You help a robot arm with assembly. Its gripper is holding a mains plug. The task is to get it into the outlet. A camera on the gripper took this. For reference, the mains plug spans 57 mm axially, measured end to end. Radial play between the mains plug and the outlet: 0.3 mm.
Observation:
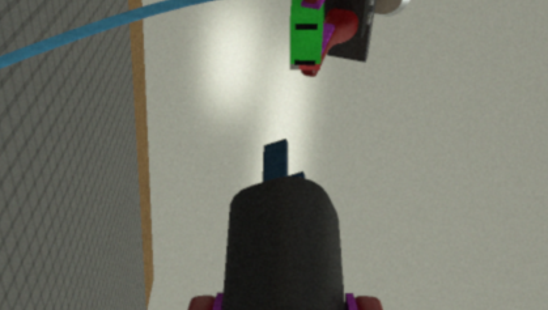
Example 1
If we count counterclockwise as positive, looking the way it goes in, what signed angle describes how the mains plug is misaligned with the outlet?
22°

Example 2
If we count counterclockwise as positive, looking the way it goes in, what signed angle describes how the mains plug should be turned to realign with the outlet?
-22°

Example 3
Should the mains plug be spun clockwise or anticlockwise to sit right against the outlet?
clockwise

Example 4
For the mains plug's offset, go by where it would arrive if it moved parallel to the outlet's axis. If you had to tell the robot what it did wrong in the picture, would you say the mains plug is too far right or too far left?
I'd say it's too far left.

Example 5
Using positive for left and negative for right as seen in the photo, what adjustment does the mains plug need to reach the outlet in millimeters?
-4.4 mm

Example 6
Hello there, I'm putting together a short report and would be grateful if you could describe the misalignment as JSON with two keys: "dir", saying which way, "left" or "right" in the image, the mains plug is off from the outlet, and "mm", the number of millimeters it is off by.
{"dir": "left", "mm": 4.4}

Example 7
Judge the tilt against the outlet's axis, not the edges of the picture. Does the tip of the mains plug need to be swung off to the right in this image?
Yes.

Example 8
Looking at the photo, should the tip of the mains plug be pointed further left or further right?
It should be pointed further right.

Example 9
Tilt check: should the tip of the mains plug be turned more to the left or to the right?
right
